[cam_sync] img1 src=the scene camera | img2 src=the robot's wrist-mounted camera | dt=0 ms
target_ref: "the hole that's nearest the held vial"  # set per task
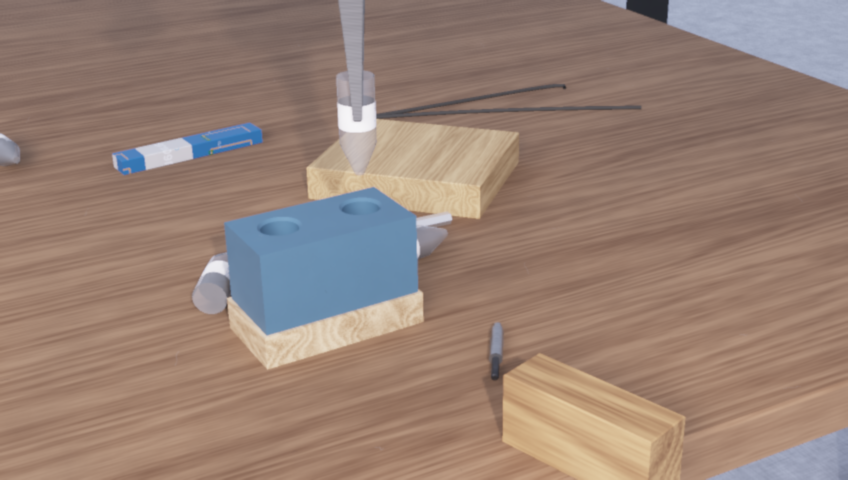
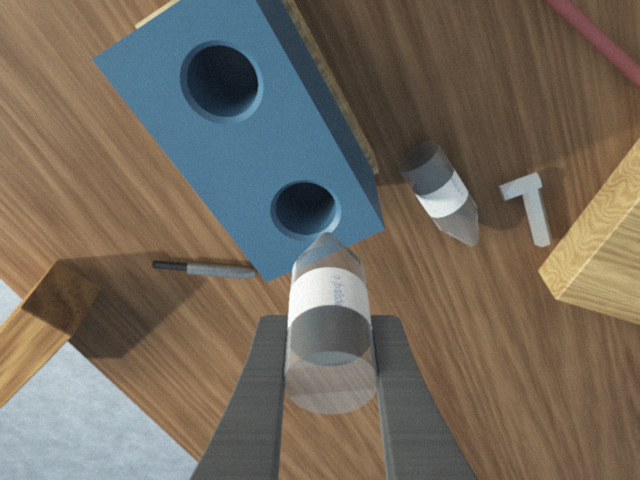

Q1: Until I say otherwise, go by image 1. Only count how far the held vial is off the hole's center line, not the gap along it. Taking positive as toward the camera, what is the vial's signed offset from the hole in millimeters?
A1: -7 mm

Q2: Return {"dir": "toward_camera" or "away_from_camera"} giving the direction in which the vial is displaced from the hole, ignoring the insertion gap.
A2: {"dir": "away_from_camera"}

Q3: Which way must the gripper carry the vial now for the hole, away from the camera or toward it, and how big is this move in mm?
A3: Toward the camera, 7 mm.
